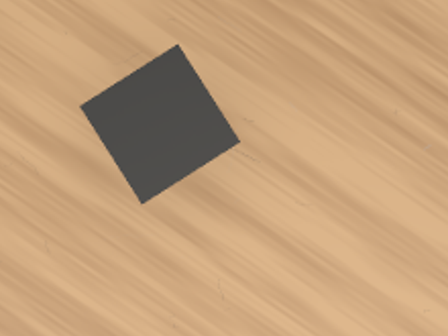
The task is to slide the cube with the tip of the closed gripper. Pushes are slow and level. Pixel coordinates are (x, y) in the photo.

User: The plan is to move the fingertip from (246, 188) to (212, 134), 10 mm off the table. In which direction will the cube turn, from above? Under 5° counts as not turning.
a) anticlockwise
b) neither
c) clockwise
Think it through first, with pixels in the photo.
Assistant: In the photo, it goes mostly up.
The center of mass is at (162, 127).
The push's line passes right of the center of mass.
Pushing up, right of the center of mass, turns it counterclockwise.
Answer: a
